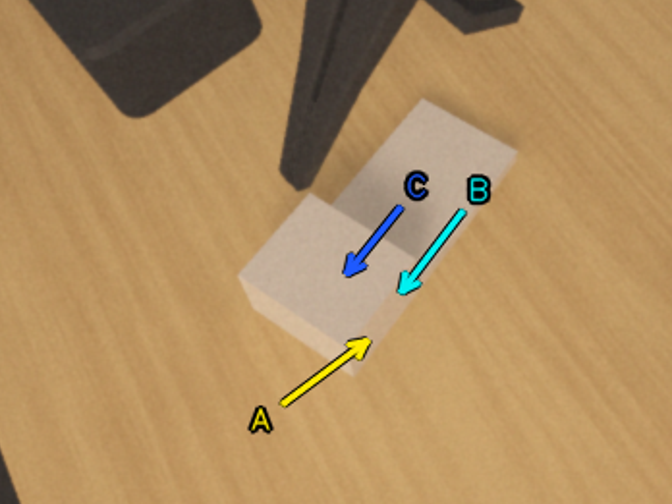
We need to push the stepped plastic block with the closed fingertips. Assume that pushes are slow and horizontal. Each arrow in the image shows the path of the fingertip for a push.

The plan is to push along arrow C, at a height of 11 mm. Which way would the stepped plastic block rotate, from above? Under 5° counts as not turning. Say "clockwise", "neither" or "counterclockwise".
neither
